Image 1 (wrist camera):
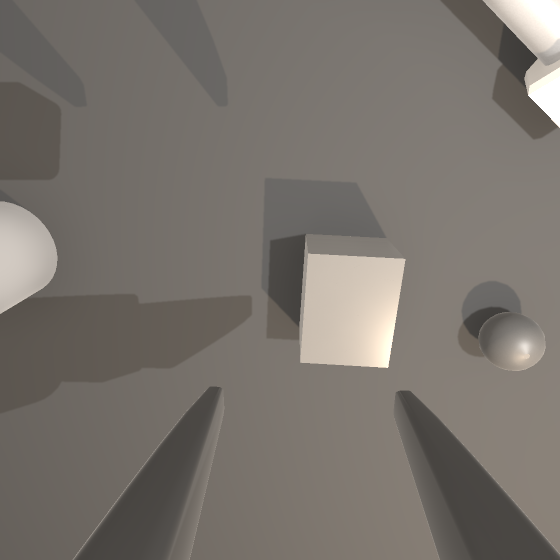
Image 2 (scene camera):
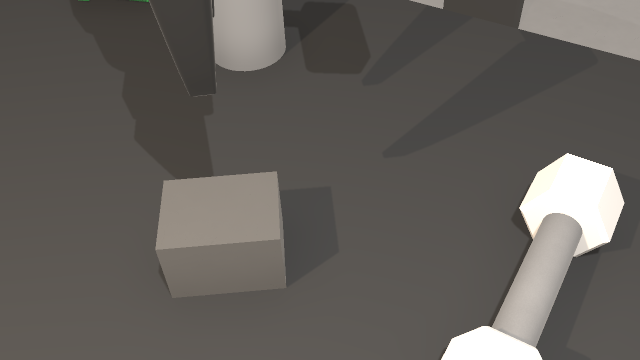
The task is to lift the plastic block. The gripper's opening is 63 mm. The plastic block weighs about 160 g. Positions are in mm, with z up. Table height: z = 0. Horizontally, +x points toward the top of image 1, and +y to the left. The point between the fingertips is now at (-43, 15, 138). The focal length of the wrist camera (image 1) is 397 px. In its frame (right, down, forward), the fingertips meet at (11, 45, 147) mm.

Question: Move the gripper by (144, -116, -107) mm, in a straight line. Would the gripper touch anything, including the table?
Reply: Yes.

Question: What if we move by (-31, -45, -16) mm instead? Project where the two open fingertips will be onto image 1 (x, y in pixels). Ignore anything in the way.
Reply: (335, 438) and (483, 442)

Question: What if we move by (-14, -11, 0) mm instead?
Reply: (253, 430) and (419, 434)
